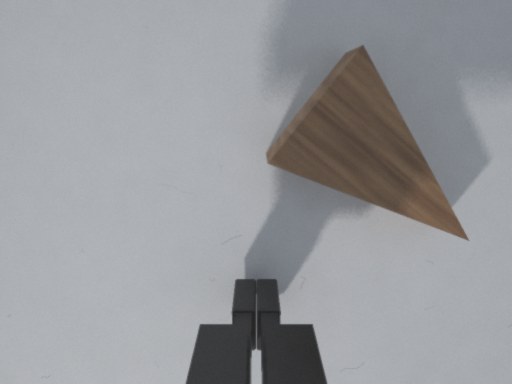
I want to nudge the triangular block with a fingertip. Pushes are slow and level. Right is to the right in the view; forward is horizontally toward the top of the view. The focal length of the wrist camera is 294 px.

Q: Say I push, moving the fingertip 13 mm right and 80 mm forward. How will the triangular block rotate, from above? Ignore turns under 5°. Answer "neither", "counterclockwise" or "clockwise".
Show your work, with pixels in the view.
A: The push goes from (256, 297) to (291, 119).
In the view, it goes mostly up.
The center of mass is at (361, 151). Projected to the push's height, it's at (357, 149).
The push's line passes left of the center of mass.
Pushing up, left of the center of mass, turns it clockwise.
Answer: clockwise
